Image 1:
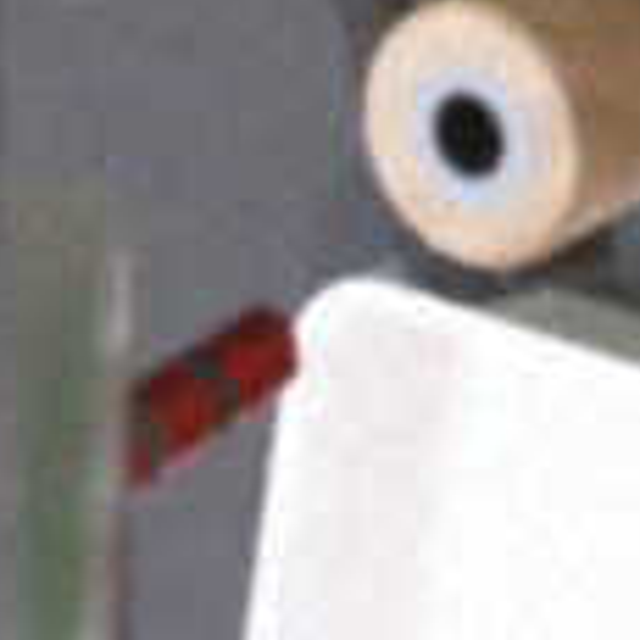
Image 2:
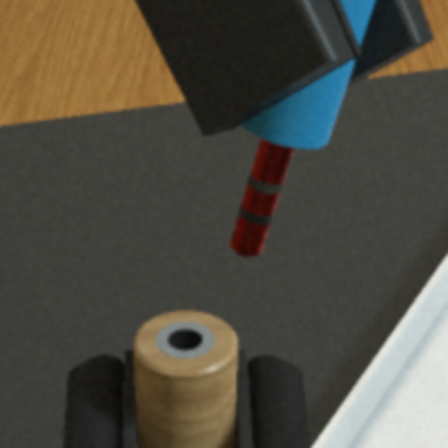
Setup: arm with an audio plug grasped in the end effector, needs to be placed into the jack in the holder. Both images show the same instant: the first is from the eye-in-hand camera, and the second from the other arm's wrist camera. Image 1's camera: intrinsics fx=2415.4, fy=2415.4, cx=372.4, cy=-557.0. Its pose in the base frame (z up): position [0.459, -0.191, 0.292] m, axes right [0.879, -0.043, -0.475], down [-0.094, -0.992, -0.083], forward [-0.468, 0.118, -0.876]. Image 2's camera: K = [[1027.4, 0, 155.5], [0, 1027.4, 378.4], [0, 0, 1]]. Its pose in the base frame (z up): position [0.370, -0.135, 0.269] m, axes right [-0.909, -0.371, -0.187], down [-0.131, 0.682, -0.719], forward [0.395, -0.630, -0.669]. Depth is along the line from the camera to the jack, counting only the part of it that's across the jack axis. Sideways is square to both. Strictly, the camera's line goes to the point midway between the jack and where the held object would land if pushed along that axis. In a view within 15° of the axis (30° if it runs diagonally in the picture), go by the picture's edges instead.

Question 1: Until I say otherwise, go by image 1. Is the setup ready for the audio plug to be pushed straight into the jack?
Not yet. Tilt the audio plug's tail end 4 deg up in the image and 14 deg toward the camera, pivoting on its tip. Shift the audio plug 4 mm up in the image and 7 mm toward the camera. Then slide it straight in.
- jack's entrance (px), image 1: (468, 135)
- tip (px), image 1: (283, 338)
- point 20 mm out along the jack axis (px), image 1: (159, 283)
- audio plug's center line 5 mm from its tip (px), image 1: (190, 399)
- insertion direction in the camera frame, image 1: [0.58, -0.03, 0.81]
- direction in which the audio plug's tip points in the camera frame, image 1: [0.70, -0.22, 0.68]
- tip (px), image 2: (244, 251)
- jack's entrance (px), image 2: (185, 339)
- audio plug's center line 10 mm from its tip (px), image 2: (270, 165)
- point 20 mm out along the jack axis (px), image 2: (184, 174)
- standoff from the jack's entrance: 8 mm
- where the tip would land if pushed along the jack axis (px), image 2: (241, 315)
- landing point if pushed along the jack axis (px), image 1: (401, 275)
